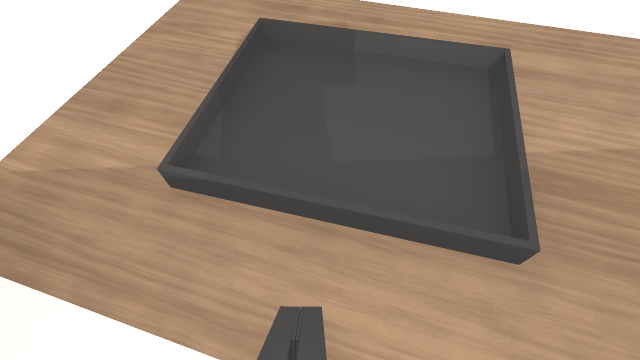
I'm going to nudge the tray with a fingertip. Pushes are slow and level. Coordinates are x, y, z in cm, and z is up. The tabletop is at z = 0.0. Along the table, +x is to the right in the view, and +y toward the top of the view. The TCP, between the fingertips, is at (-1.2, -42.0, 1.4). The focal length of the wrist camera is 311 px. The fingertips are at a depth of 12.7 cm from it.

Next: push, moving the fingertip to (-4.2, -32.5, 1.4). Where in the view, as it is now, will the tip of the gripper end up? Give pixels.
(253, 151)

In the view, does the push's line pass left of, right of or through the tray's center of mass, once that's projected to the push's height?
Left of it

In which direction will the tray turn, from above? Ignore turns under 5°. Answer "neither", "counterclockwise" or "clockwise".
clockwise

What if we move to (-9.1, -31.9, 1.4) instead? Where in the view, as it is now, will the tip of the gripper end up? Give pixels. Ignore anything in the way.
(174, 144)
